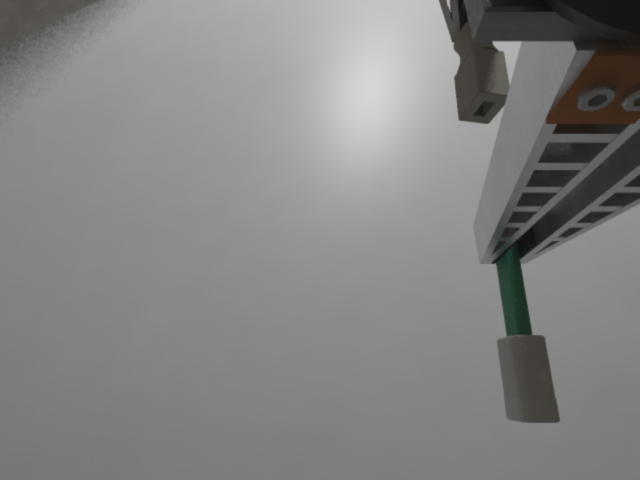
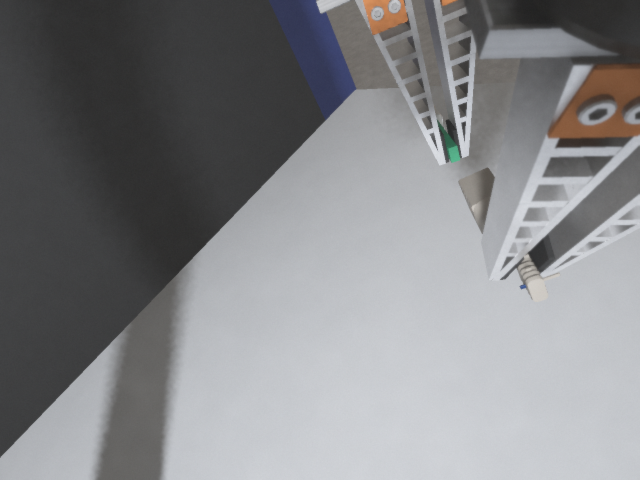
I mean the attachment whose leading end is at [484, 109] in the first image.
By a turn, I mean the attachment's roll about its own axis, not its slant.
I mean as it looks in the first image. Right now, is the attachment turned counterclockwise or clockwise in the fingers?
Clockwise

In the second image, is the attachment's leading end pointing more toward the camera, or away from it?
Away
